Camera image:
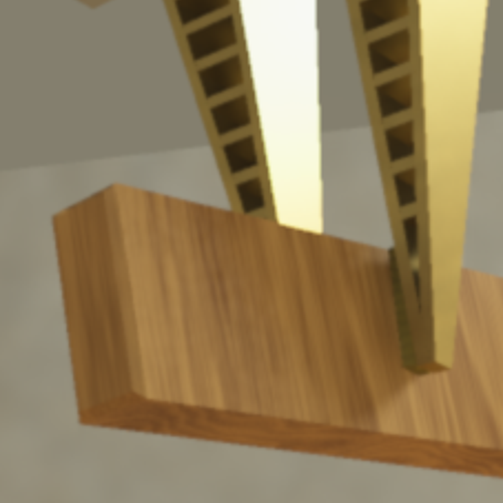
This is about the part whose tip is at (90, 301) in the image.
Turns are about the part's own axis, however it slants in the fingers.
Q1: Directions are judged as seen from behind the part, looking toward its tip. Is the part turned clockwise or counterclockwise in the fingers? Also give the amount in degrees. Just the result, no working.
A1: Clockwise, 2°
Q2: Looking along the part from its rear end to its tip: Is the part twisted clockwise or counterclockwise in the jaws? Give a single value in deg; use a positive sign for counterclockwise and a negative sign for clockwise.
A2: -2
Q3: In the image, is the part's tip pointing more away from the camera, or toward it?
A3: Toward
